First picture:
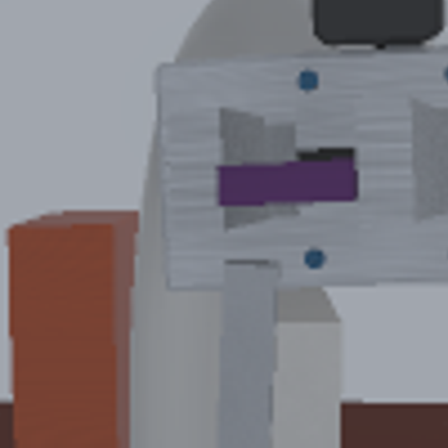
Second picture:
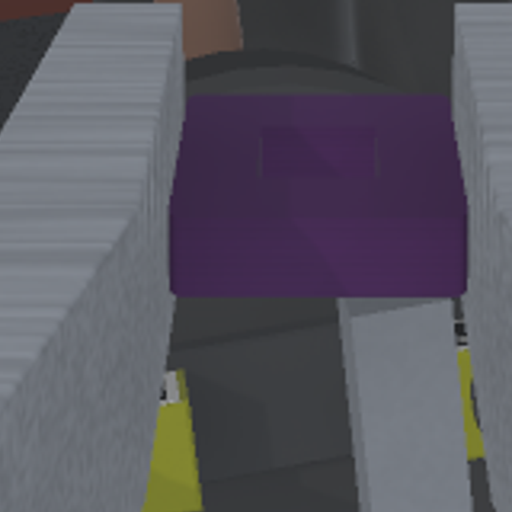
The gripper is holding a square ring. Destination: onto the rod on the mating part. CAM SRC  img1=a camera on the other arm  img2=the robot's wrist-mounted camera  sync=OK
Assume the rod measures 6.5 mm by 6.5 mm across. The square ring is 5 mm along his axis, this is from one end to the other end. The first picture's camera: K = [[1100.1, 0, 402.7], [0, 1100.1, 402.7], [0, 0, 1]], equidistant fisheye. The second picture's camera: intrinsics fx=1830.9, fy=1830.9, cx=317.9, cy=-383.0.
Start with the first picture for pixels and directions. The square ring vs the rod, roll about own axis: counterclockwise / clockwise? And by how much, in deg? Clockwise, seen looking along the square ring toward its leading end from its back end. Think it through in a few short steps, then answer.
Across its leading end, its midline runs from (232, 204) to (362, 199)
Matched to the rod, that would run from (230, 205) to (363, 199)
So it's rolled about 9° clockwise
=> 9 degrees clockwise
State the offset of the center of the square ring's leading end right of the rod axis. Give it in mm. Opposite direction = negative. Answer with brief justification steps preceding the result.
Leading end at (297, 201), rod at (252, 262)
Gap along the axis ≈ 7.5 mm
Pushed straight on, it lands at (293, 260)
Its miss has a component of 41.1 px right
Scale that way ≈ 8.0 px/mm
Offset = 41.1 / 8.0 = 5.1 mm
=> 5.1
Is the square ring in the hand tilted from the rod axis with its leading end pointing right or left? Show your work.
Leading end at (297, 201)
10 mm back along its center line: (293, 123)
If it were straight, that would be at (301, 123)
The difference has a component of 7.9 px left
At about 7.93 px/mm, that's 7.9 / 7.93 = 1.0 mm
Its back end leans asin(1.0 / 10) = 6° that way, so its leading end points right
=> right
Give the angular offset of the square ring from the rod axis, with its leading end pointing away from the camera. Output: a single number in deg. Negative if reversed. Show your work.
If it were straight, the square ring would be seen about 88° from end-on
It's seen about 89° from end-on
Its back end leans 89 - 88 = 1° farther from the camera, so its leading end points closer to the camera
=> -1
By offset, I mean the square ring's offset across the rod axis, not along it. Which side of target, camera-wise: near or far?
Far.
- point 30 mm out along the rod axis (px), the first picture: (267, 17)
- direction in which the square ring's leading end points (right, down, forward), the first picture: [0.03, 0.98, 0.21]
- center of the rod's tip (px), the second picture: (391, 283)
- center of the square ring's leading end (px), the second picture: (318, 229)
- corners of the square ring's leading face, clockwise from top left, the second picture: (188, 167), (447, 167), (469, 301), (167, 301)
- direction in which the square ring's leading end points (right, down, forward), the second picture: [0.00, 0.99, 0.15]
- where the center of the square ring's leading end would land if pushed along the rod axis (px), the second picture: (330, 343)
